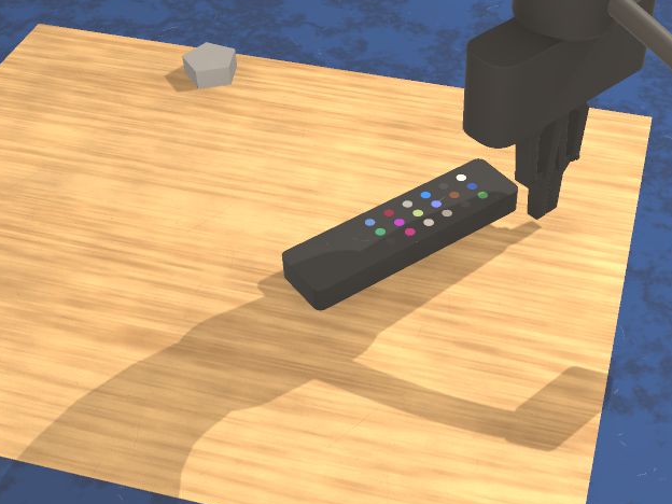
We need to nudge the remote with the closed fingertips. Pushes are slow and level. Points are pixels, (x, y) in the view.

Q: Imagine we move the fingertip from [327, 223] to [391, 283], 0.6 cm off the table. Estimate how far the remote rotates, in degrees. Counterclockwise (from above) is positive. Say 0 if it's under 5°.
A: 37
